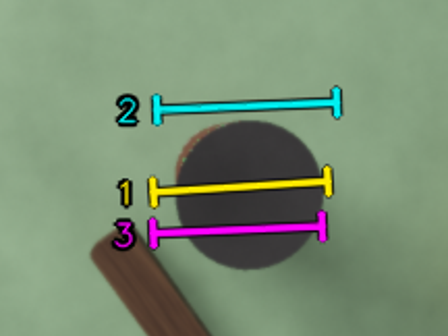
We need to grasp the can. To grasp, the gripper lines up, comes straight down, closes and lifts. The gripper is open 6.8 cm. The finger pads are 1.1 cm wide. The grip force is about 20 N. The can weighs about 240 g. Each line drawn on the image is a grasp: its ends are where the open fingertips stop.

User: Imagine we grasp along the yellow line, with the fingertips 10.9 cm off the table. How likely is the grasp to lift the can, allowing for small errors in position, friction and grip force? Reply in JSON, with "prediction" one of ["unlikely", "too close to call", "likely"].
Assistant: {"prediction": "likely"}
